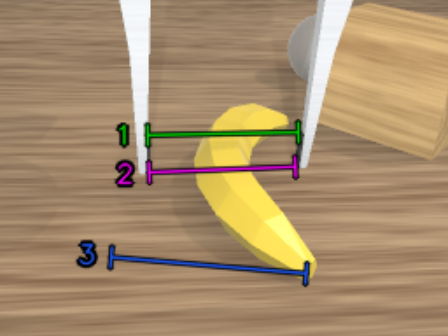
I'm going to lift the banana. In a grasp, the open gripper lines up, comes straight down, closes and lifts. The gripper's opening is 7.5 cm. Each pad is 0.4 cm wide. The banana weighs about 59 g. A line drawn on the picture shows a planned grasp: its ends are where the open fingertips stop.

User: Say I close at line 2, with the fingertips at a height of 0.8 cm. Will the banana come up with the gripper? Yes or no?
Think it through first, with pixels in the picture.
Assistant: Open fingertips: [149, 172] and [295, 166]
Way in: clear.
The fingers overlap it by 1.6 cm from their tips.
Width at the pads: 2.8 cm
Once gripped, the pads press on it about 10° from head-on.
Weight: about 59 g
Center of mass: [239, 165], 0.7 cm horizontally from the middle of where it's gripped
The pads can hold that.
Answer: Yes
